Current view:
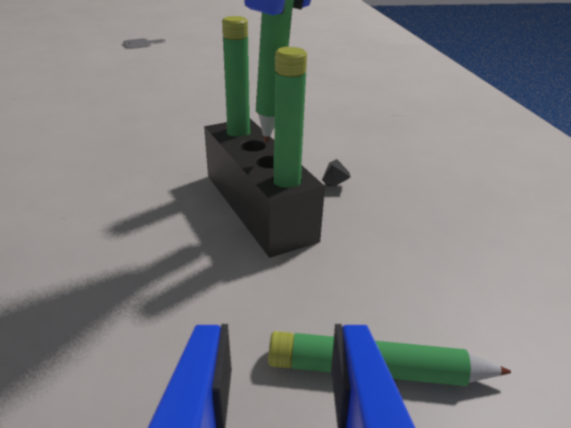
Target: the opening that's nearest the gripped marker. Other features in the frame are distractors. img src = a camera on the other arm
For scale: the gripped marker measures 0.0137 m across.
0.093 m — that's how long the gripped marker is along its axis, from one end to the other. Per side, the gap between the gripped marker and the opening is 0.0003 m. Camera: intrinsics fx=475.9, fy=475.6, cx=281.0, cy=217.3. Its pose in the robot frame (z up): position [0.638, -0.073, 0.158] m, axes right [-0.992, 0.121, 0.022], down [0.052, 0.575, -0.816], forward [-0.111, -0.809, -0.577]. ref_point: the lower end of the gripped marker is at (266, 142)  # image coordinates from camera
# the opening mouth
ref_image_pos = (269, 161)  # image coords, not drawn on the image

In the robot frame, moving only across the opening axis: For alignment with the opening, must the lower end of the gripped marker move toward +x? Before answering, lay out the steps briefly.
Move to the right ≈ 1.5 mm, along [-0.99, 0.10, 0.00]
Move further from the camera ≈ 0.1 mm, along [-0.10, -0.99, 0.00]
x: 1.5 × -0.99 + 0.1 × -0.1 = -1.5 mm
Final answer: no

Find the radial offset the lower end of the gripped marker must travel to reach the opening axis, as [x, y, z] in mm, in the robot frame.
[-1.5, 0.0, 0.0]

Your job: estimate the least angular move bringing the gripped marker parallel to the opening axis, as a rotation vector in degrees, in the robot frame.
[0, 4, 0]

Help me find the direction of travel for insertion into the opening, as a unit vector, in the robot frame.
[0.00, 0.00, -1.00]
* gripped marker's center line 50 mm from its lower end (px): (274, 44)
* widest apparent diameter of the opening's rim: 27 px
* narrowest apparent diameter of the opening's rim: 13 px
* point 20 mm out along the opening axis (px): (269, 126)
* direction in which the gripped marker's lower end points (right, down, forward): [-0.09, 0.82, 0.57]
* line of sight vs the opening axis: 61°
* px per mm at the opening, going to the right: 1.9

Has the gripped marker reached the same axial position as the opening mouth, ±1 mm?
no
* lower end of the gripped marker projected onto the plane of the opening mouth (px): (266, 161)
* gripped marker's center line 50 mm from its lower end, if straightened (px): (266, 43)
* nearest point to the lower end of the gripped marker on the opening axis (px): (269, 142)
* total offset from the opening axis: 1.5 mm
